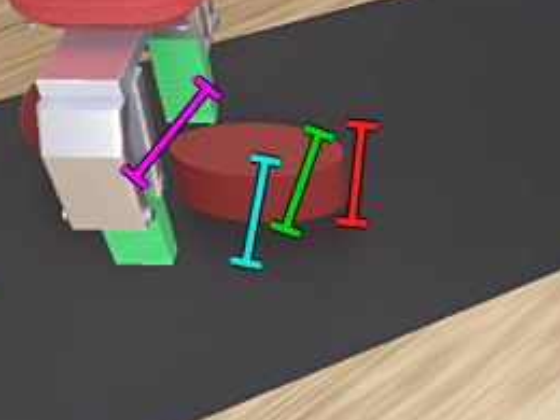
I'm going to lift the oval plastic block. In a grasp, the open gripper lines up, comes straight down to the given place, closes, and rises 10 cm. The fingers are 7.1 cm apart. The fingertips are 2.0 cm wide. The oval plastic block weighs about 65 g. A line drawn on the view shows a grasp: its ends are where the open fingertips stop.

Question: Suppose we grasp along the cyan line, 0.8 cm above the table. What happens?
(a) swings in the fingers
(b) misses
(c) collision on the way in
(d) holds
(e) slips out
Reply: c
